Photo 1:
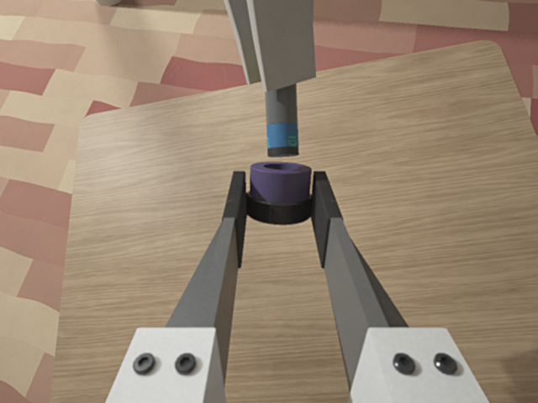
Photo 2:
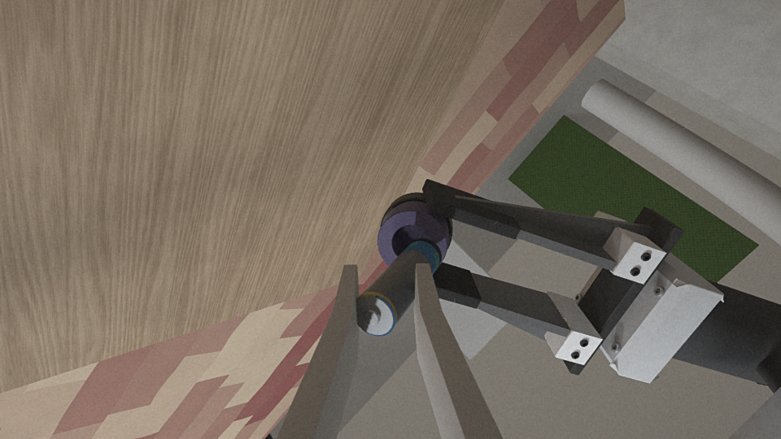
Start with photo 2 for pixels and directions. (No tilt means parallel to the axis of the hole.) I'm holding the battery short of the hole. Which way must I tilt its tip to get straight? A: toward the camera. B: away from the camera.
B

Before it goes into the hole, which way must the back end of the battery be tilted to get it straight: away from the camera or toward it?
The back end must be tilted 3.3° toward the camera.

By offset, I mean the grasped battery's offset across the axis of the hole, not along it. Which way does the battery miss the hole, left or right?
right

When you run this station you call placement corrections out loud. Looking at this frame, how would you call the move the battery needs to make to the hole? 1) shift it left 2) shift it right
1

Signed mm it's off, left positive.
-6.3 mm

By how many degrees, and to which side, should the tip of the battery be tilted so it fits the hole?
12.3° to the left

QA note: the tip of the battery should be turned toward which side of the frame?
Left

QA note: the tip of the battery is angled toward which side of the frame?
Right
